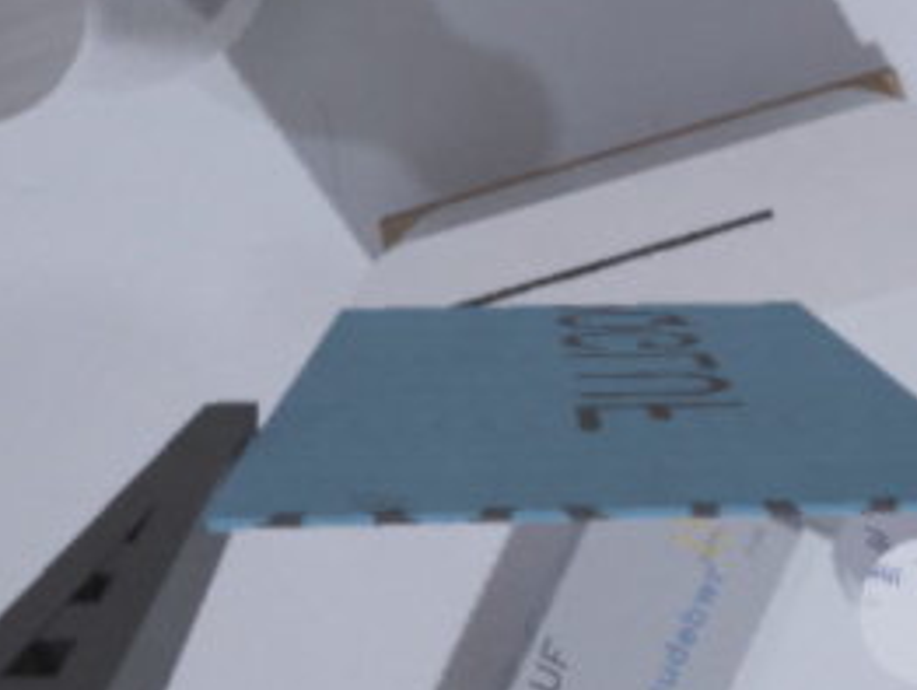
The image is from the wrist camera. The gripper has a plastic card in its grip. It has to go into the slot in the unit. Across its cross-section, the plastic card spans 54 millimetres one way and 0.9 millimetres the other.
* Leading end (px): (572, 308)
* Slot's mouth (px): (581, 270)
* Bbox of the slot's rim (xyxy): [394, 210, 766, 331]
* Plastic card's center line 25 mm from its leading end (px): (583, 345)
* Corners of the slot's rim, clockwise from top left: (394, 322), (763, 210), (766, 219), (396, 331)
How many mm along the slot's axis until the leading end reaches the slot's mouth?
Can't tell exactly when looking along the axis: about 12 to 35 mm. A side view would settle it.
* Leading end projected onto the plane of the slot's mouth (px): (581, 269)
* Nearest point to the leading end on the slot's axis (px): (572, 310)
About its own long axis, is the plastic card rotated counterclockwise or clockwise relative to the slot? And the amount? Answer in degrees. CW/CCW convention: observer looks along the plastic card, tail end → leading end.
16° clockwise
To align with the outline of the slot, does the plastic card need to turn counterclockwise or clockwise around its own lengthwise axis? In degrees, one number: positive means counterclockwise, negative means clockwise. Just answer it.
16
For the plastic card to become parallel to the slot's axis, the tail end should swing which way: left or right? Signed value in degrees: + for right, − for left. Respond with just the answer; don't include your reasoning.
-5
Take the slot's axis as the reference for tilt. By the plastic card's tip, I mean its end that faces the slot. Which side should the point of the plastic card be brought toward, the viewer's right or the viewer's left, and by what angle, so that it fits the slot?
The viewer's right, 5°
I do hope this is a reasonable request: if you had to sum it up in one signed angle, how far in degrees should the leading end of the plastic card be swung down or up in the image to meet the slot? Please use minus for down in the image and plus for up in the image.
+2°
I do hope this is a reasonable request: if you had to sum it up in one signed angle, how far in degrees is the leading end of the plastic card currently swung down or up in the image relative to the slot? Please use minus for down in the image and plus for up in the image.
-2°
